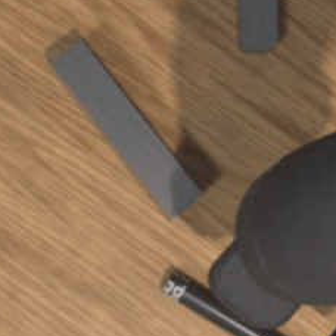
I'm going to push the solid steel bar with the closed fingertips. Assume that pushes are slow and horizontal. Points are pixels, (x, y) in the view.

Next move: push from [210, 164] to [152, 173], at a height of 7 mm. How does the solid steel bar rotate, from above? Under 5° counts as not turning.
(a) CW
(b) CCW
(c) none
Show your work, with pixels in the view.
In the view, it goes mostly left.
The center of mass is at [125, 131].
The push's line passes below the center of mass.
Pushing left, below the center of mass, turns it clockwise.
Answer: a
